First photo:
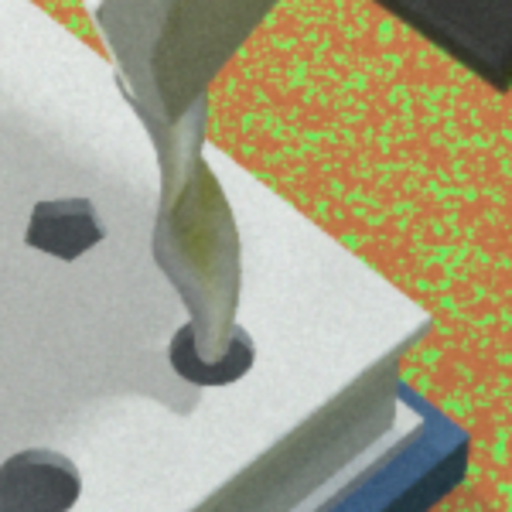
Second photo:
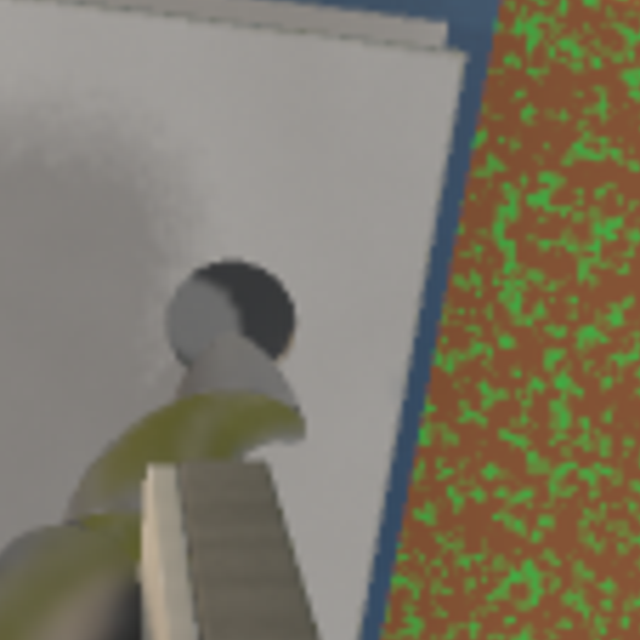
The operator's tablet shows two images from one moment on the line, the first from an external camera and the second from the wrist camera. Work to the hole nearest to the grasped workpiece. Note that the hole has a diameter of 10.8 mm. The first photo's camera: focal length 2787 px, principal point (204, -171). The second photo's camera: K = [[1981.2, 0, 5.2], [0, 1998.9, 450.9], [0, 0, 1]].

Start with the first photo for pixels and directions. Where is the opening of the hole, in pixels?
(212, 351)
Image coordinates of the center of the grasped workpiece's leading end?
(213, 333)
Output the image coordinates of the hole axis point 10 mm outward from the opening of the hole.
(212, 299)
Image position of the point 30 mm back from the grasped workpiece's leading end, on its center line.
(174, 143)
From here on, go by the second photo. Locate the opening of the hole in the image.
(230, 324)
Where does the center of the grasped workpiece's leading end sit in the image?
(258, 388)
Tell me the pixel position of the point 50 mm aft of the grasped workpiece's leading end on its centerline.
(60, 623)
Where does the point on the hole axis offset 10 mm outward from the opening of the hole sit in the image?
(226, 357)
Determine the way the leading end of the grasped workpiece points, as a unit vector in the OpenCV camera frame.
[0.34, -0.29, 0.90]
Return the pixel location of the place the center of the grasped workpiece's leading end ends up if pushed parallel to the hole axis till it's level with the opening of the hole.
(260, 359)
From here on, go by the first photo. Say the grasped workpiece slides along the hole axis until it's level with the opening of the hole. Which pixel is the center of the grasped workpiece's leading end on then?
(212, 376)
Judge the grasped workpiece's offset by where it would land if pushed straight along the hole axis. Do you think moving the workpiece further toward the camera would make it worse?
Yes
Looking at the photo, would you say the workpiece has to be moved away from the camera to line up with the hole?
Yes
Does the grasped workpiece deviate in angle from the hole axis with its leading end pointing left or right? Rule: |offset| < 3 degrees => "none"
Right
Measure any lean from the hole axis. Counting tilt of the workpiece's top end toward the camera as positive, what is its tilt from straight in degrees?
-8°
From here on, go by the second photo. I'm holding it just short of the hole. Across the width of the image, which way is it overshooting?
To the right.
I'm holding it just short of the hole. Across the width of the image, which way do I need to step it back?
To the left.
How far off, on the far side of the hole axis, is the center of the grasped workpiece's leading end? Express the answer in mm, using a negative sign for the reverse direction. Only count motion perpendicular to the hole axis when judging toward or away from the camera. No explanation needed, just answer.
2.7
